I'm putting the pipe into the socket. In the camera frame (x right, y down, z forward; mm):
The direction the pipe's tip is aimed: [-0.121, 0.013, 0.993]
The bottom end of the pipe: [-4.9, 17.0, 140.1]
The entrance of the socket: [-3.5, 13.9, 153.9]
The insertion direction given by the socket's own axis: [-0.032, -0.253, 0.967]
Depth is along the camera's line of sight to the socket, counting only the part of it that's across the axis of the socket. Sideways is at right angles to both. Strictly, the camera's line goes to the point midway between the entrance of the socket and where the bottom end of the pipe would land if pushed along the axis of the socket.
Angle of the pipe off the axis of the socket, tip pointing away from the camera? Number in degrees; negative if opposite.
15
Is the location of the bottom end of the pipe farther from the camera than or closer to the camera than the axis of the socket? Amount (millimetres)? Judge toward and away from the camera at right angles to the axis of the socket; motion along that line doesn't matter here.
0.5 mm closer
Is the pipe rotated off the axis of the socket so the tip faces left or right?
Left
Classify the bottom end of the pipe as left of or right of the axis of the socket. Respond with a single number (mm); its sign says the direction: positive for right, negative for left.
-1.8
